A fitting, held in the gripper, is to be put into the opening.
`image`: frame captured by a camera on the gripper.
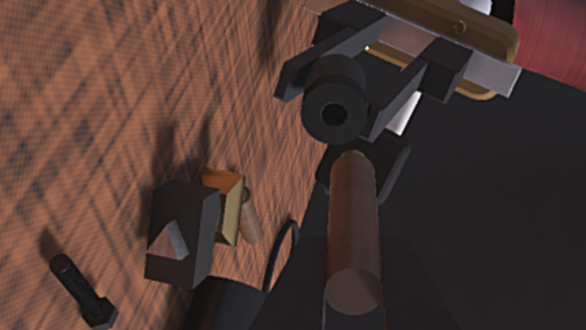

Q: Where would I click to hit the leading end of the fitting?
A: [352, 161]

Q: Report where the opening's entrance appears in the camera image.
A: [334, 114]

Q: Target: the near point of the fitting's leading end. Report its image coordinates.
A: [352, 149]

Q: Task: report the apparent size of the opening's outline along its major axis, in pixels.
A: 25 px

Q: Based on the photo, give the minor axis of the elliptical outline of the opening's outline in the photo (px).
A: 23 px

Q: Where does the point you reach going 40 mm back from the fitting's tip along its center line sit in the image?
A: [353, 270]

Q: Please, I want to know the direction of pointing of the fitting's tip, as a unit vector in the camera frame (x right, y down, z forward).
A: [0.01, -0.42, 0.91]

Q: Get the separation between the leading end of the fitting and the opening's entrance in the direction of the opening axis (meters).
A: 0.0269 m

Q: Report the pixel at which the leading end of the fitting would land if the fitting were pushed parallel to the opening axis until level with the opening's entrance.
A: [352, 113]
